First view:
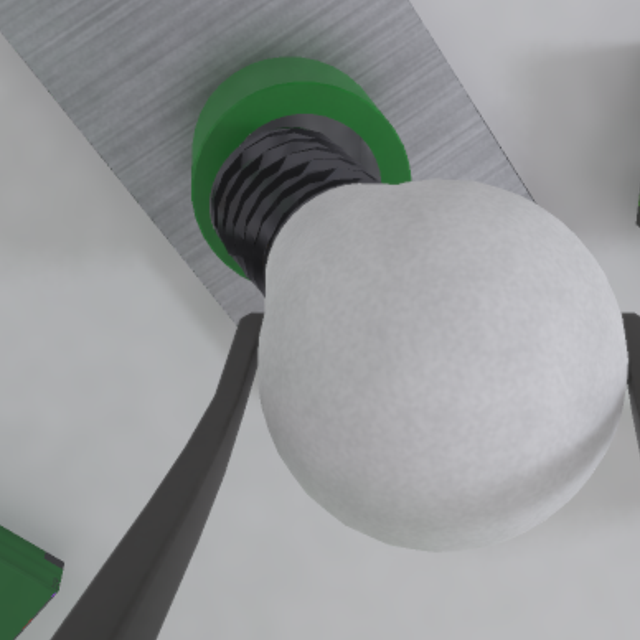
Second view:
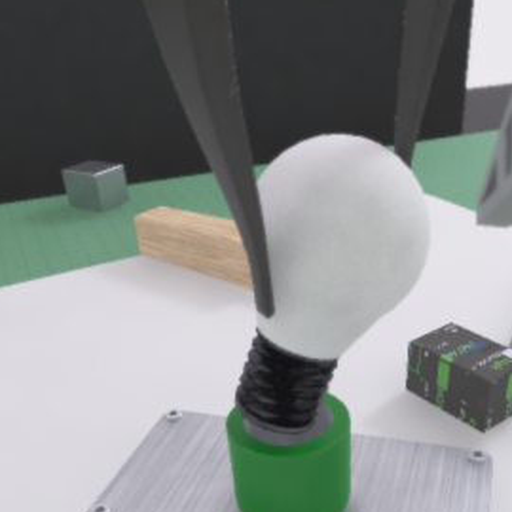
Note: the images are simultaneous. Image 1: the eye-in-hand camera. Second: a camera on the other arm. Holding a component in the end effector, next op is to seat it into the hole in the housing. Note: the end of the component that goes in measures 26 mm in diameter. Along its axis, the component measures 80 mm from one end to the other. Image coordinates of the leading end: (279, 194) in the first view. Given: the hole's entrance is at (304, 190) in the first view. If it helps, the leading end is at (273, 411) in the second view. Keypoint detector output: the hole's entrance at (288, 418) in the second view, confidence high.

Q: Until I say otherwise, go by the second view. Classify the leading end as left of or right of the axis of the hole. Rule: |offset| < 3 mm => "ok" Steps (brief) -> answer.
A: Leading end at (273, 411), hole at (288, 418)
Gap along the axis ≈ 4.4 mm
Pushed straight in, it lands at (274, 423)
Its miss has a component of 13.6 px left
Scale that way ≈ 3.27 px/mm
Offset = 13.6 / 3.27 = 4.2 mm
Final answer: left
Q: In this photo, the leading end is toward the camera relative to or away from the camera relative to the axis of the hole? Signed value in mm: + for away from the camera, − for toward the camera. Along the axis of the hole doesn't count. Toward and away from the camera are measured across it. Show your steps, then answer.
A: The second view: leading end at (273, 411), hole at (288, 418)
The first view: leading end at (279, 194), hole at (304, 190)
Let g be the gap along the axis, d the offset away from the second view's camera, and s the offset to the right in the second view
s ≈ -4.2 mm
In the second view it looks 2.3 mm out along the axis: 0.82 g + 0.58 d + 0.01 s = 2.3
In the first view it looks -4.2 mm across the axis (right is positive): 0.81 d + 0.59 s = -4.2
Solving: g = 4.4 mm, d = -2.1 mm
Final answer: -2.1
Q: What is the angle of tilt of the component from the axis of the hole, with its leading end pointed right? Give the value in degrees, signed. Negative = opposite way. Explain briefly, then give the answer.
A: Leading end at (273, 411)
50 mm back along its center line: (329, 256)
If it were straight, that would be at (260, 251)
The difference has a component of 68.7 px right
At about 3.83 px/mm, that's 68.7 / 3.83 = 17.9 mm
Its back end leans asin(17.9 / 50) = 21° that way, so its leading end points left
Final answer: -21
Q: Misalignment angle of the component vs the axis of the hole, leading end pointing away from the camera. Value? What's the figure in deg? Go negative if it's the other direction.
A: -3
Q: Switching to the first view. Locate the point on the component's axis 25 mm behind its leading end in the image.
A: (342, 258)
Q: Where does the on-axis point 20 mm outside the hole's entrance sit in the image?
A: (315, 223)
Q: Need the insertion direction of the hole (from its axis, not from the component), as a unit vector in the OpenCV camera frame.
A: [-0.25, -0.29, 0.92]
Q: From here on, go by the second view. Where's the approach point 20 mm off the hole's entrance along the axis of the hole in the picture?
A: (284, 362)
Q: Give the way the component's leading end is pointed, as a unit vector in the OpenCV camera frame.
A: [-0.33, 0.82, 0.47]
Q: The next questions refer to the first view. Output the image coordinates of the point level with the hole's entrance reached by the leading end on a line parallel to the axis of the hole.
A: (277, 187)
